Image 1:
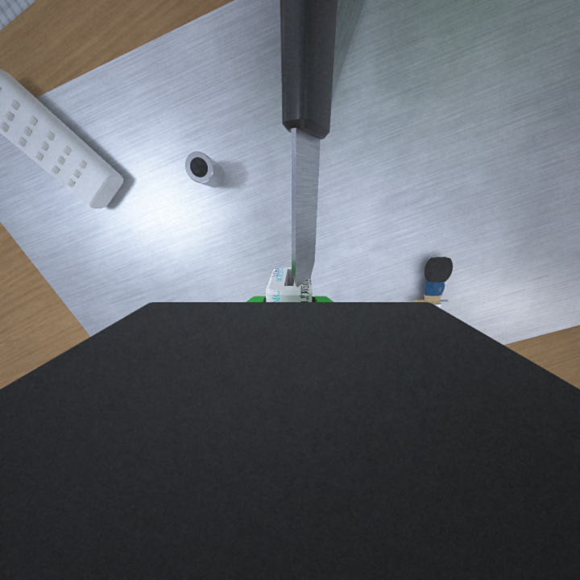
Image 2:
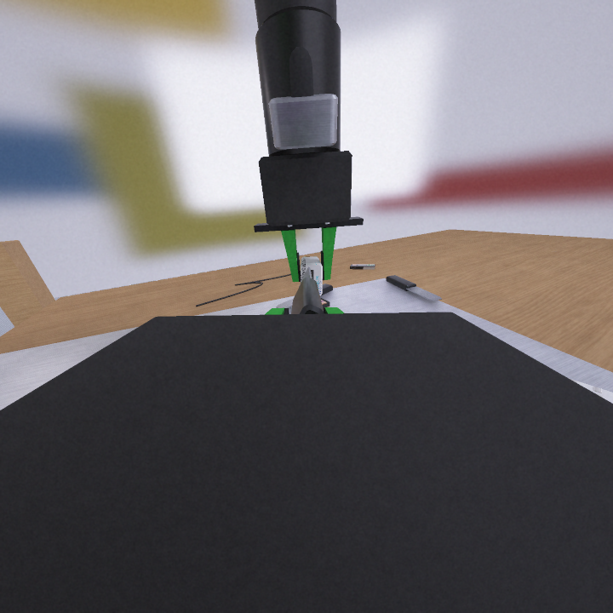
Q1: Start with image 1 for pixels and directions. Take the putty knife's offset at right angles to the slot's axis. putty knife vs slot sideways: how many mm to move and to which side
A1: 7.2 mm, left

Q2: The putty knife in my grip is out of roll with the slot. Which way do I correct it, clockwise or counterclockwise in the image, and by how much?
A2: Counterclockwise, by 26.9°.

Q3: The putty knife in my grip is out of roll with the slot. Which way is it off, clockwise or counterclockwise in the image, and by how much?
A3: Clockwise, by 26.9°.

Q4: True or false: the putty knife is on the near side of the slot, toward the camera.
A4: True

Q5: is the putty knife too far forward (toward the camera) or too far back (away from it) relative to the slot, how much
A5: too far forward, 6.9 mm

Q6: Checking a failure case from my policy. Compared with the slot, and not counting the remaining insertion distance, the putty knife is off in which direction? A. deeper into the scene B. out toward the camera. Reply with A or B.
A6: B

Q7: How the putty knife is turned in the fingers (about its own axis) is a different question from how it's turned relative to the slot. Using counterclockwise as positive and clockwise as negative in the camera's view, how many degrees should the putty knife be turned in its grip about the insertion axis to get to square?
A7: +26.9°

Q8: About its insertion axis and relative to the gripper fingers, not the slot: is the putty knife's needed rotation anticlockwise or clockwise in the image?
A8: anticlockwise
